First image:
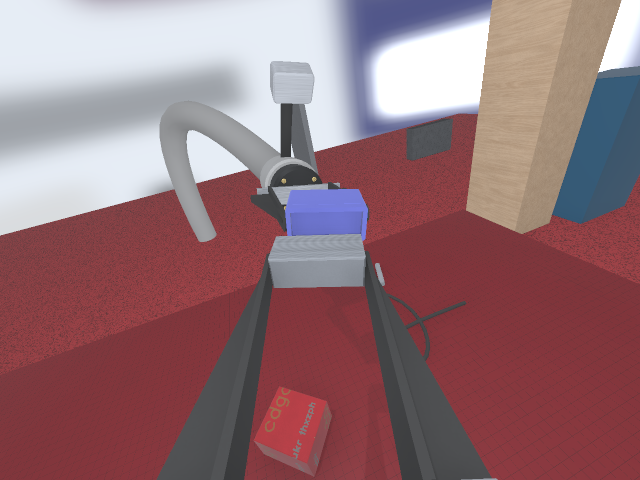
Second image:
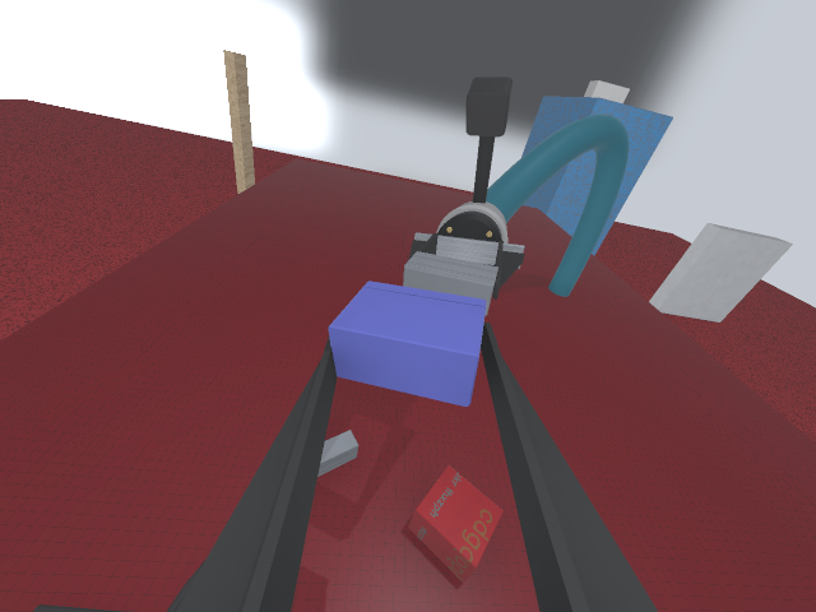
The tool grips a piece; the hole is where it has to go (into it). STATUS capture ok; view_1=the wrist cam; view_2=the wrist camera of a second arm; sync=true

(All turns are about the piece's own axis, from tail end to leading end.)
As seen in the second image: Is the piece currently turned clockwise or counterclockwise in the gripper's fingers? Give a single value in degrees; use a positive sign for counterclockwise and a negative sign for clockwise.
-2

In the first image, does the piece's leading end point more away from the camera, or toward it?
Away

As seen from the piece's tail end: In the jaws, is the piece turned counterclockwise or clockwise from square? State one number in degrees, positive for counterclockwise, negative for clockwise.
+2
